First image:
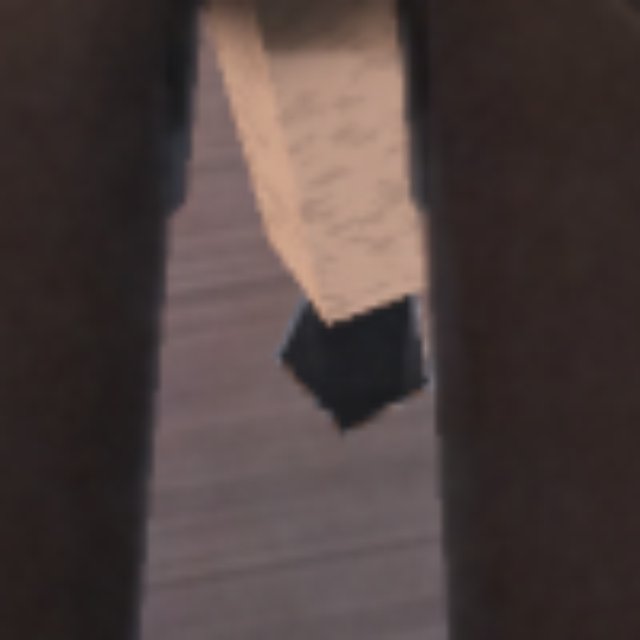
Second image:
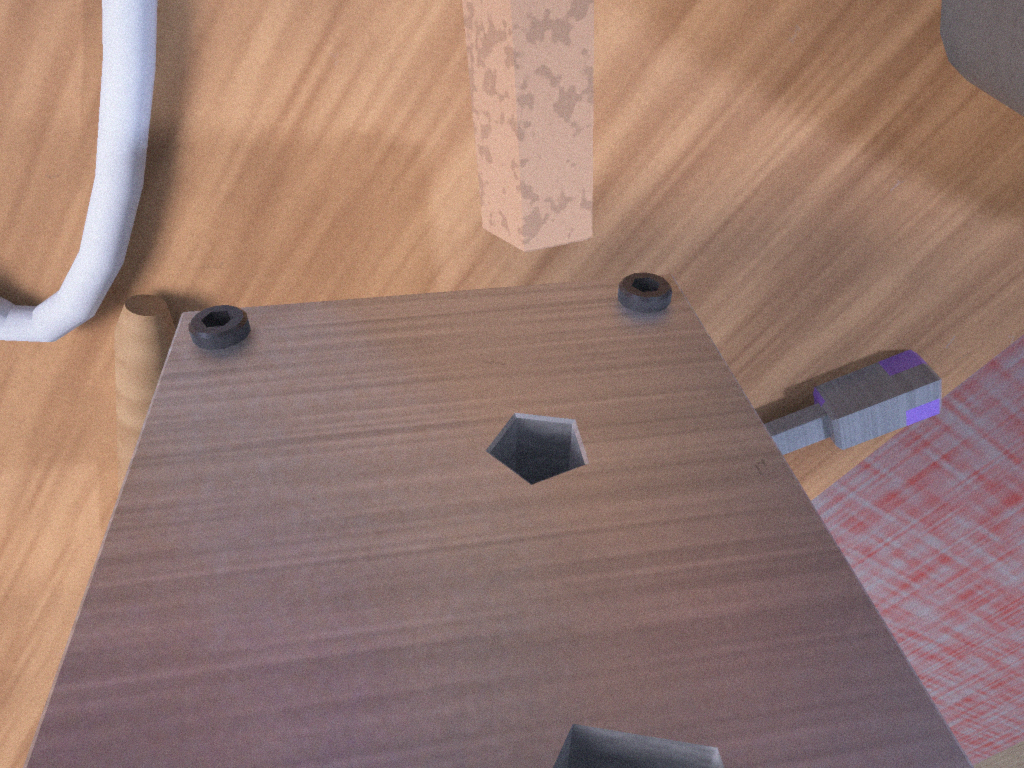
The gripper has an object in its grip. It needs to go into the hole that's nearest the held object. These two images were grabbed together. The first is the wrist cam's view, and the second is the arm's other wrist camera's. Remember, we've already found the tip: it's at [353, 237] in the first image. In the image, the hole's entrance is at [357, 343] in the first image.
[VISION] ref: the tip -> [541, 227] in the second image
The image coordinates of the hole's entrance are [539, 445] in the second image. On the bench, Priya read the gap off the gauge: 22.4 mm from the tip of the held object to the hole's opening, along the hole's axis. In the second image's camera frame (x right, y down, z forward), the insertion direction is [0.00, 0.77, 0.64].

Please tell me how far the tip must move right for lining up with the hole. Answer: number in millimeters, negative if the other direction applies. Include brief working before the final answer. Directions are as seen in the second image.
Tip at [541, 227], hole at [539, 445]
Gap along the axis ≈ 22.4 mm
Pushed straight in, it lands at [534, 440]
Its miss has a component of 4.5 px left
Scale that way ≈ 10.55 px/mm
Offset = 4.5 / 10.55 = 0.4 mm
Answer: +0.4
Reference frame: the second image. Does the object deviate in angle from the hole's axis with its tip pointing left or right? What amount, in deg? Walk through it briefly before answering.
Tip at [541, 227]
10 mm back along its center line: [536, 90]
If it were straight, that would be at [545, 91]
The difference has a component of 9.7 px left
At about 14.94 px/mm, that's 9.7 / 14.94 = 0.6 mm
Its back end leans asin(0.6 / 10) = 3° that way, so its tip points right
Answer: Right, 3°
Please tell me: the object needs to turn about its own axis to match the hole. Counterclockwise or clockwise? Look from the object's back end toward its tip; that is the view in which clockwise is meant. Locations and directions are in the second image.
Counterclockwise
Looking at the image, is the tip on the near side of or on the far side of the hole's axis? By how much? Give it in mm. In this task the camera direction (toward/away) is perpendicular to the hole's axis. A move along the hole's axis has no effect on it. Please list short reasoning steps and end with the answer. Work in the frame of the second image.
Tip at [541, 227], hole at [539, 445]
Gap along the axis ≈ 22.4 mm
Pushed straight in, it lands at [534, 440]
Its miss has a component of 4.1 px to the far side
Scale that way ≈ 7.39 px/mm
Offset = 4.1 / 7.39 = 0.6 mm
Answer: Far side, 0.6 mm
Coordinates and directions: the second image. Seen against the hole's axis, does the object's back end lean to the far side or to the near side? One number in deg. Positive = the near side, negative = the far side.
-2
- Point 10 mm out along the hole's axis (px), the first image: [359, 304]
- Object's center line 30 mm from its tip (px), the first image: [315, 22]
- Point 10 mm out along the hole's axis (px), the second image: [542, 361]
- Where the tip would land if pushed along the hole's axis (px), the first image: [350, 333]
